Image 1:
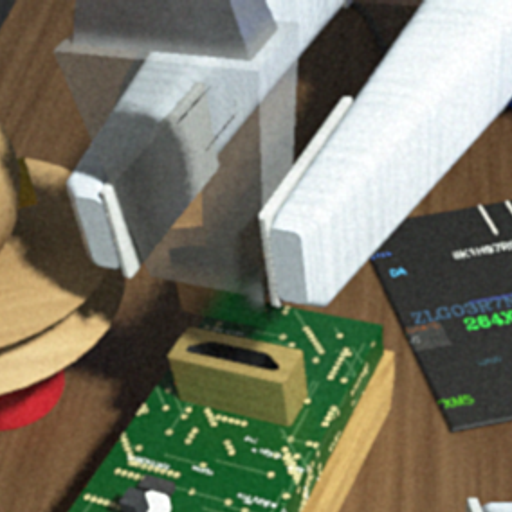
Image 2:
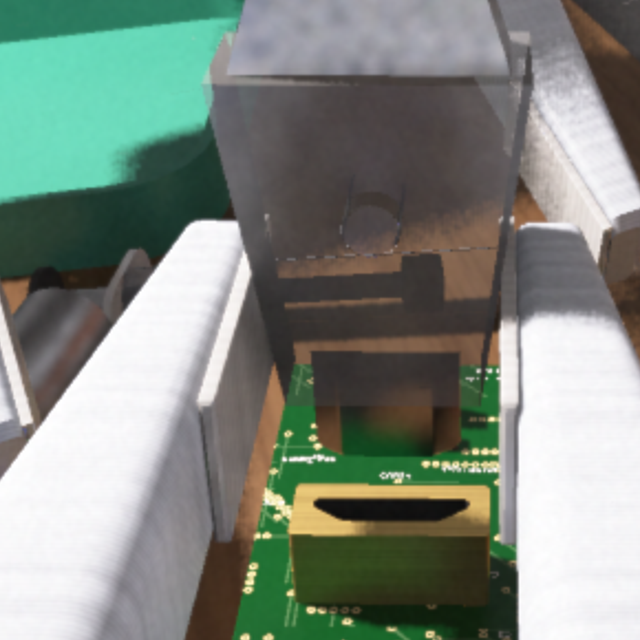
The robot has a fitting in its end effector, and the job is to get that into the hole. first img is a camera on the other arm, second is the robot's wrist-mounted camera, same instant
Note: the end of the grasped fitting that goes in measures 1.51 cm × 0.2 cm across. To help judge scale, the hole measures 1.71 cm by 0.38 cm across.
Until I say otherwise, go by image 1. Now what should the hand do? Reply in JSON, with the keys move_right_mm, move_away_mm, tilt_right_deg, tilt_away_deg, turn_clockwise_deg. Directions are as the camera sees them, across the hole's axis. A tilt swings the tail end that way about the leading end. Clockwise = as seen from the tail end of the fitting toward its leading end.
{"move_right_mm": 0.0, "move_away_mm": 0.0, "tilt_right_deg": 0, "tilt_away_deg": 0, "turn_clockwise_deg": 0}
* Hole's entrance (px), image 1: (234, 354)
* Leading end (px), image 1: (227, 316)
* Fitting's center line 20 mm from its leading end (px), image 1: (206, 207)
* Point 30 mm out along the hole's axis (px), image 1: (204, 195)
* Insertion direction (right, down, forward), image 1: [0.13, 0.64, 0.76]
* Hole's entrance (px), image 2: (390, 509)
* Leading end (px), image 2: (388, 450)
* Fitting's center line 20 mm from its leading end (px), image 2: (381, 289)
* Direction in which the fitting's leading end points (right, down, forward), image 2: [0.01, 0.88, 0.48]
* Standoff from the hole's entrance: 8.1 mm
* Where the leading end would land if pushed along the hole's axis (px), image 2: (390, 509)
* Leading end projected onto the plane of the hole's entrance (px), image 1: (234, 354)
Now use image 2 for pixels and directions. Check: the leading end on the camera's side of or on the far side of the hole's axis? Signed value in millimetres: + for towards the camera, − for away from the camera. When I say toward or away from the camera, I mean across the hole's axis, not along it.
0.0
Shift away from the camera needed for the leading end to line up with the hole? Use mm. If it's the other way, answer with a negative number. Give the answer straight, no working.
0.0
